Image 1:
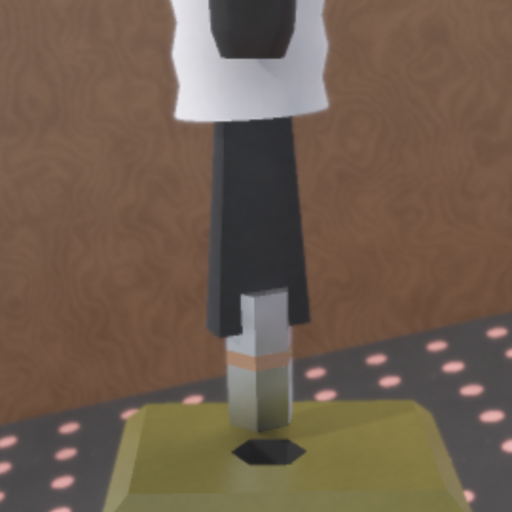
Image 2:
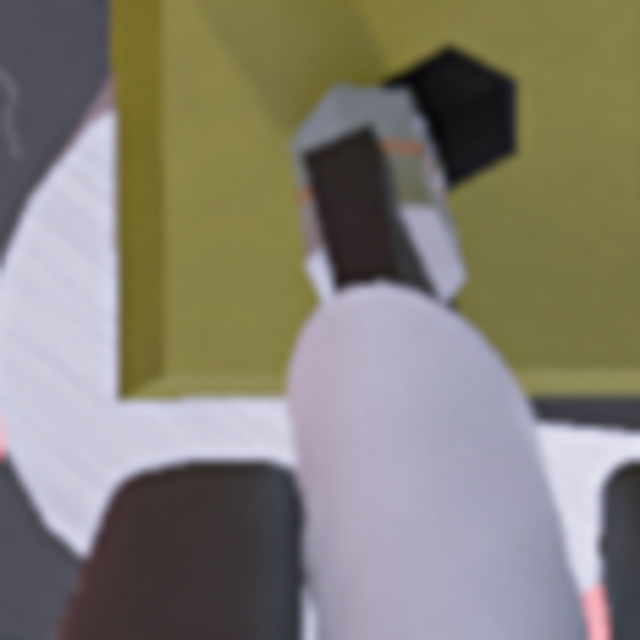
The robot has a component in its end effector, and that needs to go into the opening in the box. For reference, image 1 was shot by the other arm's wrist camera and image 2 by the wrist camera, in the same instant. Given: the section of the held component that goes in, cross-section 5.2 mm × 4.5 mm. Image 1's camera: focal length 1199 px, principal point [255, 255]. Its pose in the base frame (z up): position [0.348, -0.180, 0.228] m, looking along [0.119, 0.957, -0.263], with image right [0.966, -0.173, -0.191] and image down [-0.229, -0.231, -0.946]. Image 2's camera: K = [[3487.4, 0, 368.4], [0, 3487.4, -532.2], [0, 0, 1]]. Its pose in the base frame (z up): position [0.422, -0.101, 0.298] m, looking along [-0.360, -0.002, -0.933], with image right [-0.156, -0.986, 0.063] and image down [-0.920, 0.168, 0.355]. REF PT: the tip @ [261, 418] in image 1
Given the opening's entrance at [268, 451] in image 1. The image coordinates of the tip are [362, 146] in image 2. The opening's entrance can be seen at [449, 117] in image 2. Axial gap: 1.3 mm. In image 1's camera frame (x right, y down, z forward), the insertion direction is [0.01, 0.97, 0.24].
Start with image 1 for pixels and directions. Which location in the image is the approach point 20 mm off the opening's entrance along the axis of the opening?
[266, 180]

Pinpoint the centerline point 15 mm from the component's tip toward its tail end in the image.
[256, 225]

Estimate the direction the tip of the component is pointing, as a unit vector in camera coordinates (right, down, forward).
[0.03, 0.96, 0.28]

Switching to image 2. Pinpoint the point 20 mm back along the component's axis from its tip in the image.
[411, 406]

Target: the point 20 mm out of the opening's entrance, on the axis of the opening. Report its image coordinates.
[487, 360]

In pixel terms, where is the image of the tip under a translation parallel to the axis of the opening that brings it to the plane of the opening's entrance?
[361, 132]

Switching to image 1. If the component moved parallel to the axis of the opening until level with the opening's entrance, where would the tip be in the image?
[261, 435]

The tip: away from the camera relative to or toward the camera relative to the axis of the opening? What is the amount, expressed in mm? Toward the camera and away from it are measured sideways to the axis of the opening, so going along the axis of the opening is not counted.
away, 3.1 mm

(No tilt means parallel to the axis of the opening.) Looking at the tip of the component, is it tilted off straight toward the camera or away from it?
Away

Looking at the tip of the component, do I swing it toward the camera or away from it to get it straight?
Toward

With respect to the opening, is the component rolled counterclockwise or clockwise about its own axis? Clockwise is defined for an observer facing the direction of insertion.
counterclockwise

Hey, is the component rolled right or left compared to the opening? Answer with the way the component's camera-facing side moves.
right

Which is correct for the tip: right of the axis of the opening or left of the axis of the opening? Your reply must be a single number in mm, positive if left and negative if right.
0.5
